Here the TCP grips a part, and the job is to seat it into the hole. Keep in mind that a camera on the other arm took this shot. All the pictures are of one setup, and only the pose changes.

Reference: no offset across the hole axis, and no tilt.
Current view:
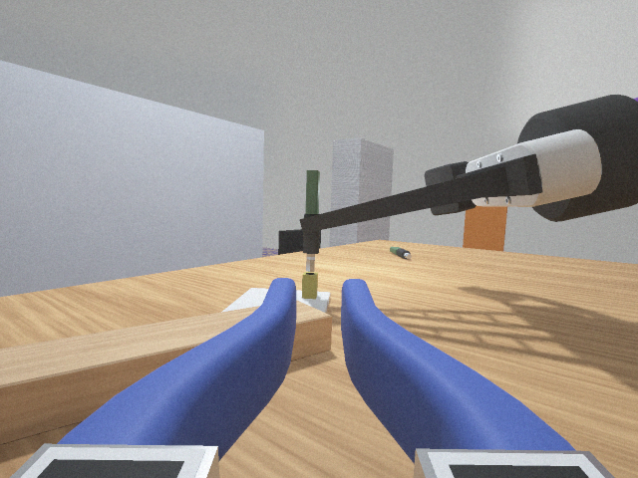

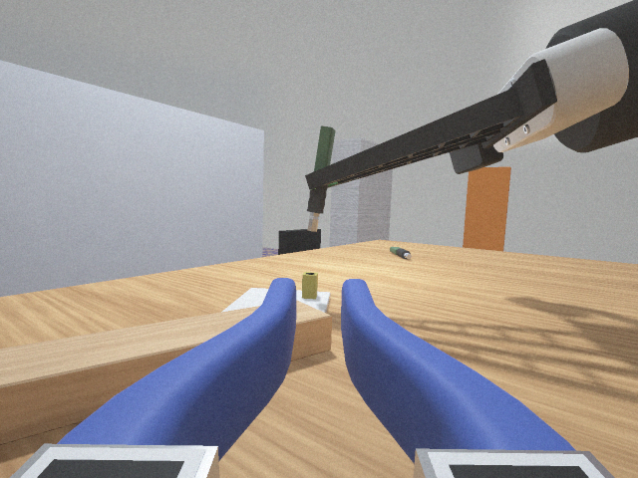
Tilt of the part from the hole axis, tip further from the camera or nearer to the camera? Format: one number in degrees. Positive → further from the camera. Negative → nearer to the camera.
3

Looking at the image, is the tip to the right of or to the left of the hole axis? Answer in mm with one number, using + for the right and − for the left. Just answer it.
0.4

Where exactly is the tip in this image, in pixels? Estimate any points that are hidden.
(312, 230)

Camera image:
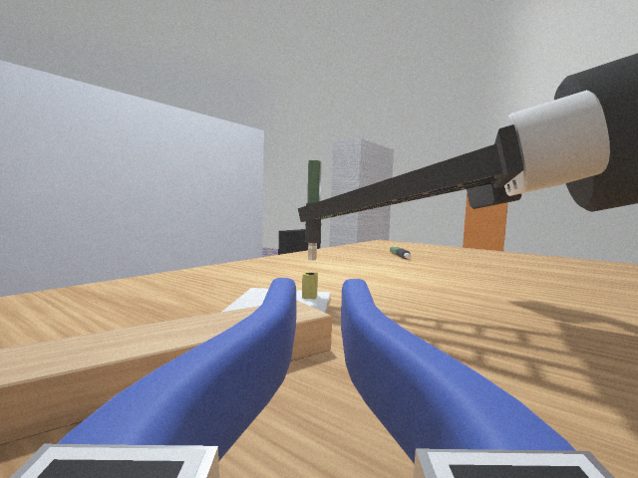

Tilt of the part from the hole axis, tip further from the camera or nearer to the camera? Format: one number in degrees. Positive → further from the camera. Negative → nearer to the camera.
2

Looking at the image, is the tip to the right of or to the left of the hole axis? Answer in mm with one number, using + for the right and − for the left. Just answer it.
1.1

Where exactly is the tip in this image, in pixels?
(312, 259)

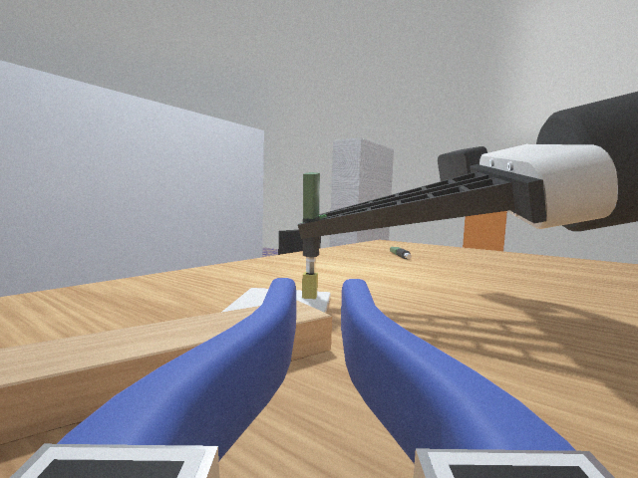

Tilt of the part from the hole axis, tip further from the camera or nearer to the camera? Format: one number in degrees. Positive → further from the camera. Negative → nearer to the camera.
10

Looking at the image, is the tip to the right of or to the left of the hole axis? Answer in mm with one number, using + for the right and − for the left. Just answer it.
0.3

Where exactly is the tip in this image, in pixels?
(310, 271)

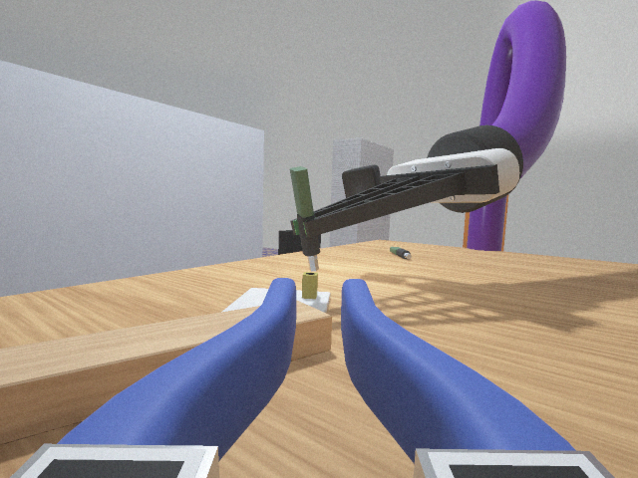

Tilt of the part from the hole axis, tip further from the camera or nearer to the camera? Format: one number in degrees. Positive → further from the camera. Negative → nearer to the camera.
16

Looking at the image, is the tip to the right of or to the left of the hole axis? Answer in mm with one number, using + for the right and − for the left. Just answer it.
2.5

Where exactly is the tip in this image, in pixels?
(314, 269)

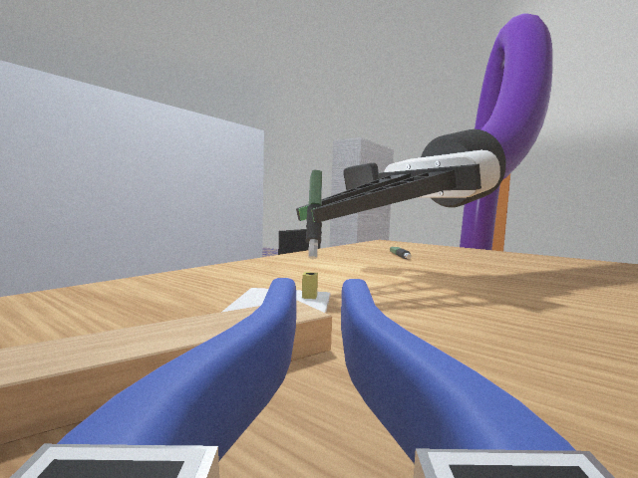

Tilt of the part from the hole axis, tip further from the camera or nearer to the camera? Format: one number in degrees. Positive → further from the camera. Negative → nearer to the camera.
-30

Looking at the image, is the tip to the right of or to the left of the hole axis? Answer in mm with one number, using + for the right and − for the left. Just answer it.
1.4

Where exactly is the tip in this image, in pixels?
(312, 257)

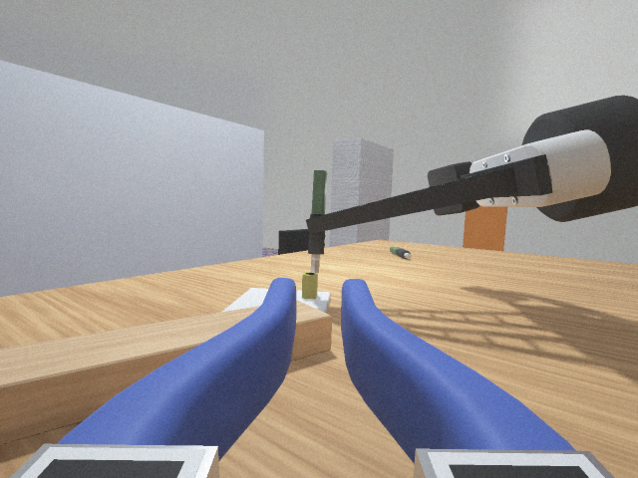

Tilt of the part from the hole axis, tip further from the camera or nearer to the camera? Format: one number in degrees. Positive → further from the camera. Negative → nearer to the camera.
-2

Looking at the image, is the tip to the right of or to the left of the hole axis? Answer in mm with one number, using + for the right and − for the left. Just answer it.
3.1

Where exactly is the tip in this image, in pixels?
(314, 272)

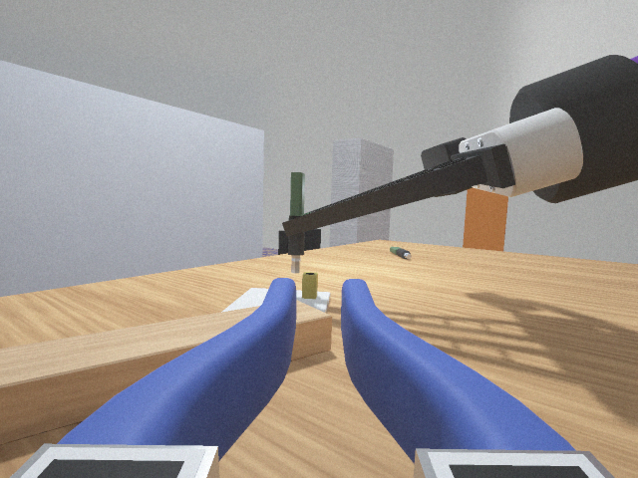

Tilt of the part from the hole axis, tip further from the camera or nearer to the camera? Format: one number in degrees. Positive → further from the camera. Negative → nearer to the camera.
0

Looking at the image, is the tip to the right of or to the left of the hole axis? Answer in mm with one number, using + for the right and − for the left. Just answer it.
-10.3

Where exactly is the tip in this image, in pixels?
(295, 272)
